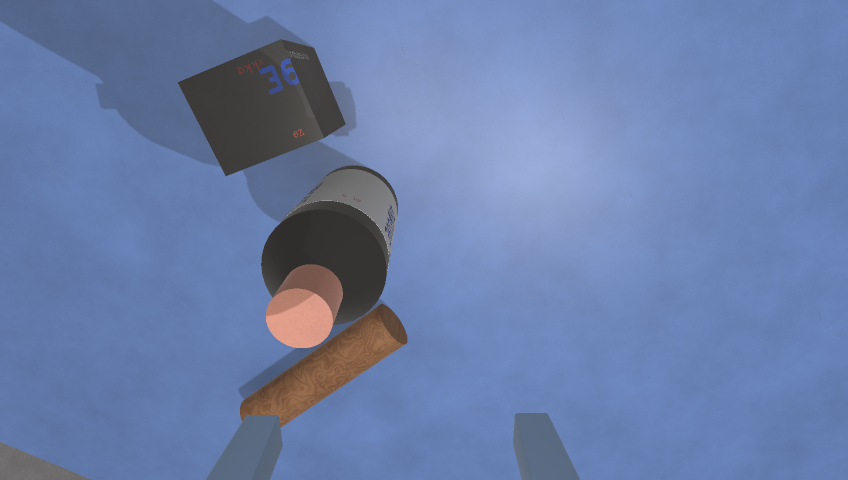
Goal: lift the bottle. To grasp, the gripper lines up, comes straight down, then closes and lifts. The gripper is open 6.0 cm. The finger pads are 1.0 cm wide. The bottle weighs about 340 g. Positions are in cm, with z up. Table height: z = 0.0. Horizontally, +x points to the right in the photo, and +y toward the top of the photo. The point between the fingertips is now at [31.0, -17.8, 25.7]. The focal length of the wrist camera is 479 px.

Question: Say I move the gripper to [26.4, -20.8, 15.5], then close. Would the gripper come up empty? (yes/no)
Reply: yes
